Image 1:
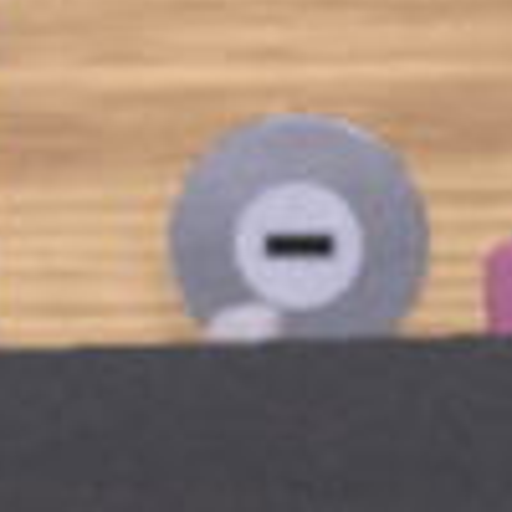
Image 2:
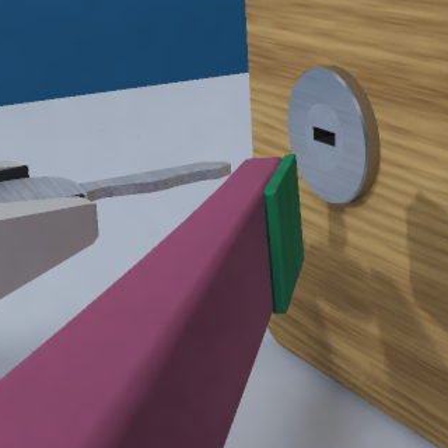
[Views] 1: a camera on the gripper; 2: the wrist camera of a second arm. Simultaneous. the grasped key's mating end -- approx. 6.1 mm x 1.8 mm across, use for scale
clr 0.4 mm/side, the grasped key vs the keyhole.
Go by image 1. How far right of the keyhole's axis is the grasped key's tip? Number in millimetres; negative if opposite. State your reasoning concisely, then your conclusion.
Tip at [259, 315], keyhole at [298, 245]
Gap along the axis ≈ 17.9 mm
Pushed straight in, it lands at [267, 274]
Its miss has a component of 31.3 px left
Scale that way ≈ 10.39 px/mm
Offset = 31.3 / 10.39 = 3.0 mm
Answer: -3.0
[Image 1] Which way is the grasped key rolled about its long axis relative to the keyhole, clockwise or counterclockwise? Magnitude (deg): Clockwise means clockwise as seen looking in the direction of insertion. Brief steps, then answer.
Across its tip, its midline runs from [249, 315] to [269, 315]
Matched to the keyhole, that would run from [249, 315] to [269, 315]
So it's rolled about 0°
Answer: 0°
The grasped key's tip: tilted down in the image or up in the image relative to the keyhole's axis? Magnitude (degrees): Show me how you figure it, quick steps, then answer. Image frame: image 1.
Tip at [259, 315]
10 mm back along its center line: [243, 340]
If it were straight, that would be at [254, 342]
The difference has a component of 1.1 px up in the image
At about 11.75 px/mm, that's 1.1 / 11.75 = 0.1 mm
Its tail end leans asin(0.1 / 10) = 1° that way, so its tip points down in the image
Answer: 1° down
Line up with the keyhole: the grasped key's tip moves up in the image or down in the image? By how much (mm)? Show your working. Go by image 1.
Tip at [259, 315], keyhole at [298, 245]
Gap along the axis ≈ 17.9 mm
Pushed straight in, it lands at [267, 274]
Its miss has a component of 29.0 px down in the image
Scale that way ≈ 10.21 px/mm
Offset = 29.0 / 10.21 = 2.8 mm
Answer: 2.8 mm up
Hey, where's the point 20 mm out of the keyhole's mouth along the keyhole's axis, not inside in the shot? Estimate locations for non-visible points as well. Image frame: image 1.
[293, 289]
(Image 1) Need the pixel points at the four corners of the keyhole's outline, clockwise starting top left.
[262, 233], [334, 231], [334, 258], [263, 259]
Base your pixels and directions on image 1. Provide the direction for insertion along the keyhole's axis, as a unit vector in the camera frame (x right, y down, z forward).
[0.05, -0.24, 0.97]
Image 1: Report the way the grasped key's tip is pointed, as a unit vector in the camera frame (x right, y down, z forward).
[0.14, -0.23, 0.96]
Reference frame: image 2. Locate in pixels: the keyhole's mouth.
[324, 136]
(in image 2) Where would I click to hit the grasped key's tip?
[228, 167]
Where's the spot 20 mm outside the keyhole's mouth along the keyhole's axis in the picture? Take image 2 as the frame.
[226, 158]
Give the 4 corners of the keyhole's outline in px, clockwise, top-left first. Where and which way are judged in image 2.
[313, 126], [335, 133], [335, 147], [313, 139]
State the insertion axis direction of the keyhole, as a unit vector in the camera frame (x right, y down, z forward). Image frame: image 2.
[0.78, -0.12, 0.62]
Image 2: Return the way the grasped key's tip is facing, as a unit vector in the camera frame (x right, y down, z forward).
[0.83, -0.10, 0.54]
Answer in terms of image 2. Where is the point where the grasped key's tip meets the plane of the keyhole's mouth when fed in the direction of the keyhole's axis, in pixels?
[315, 147]
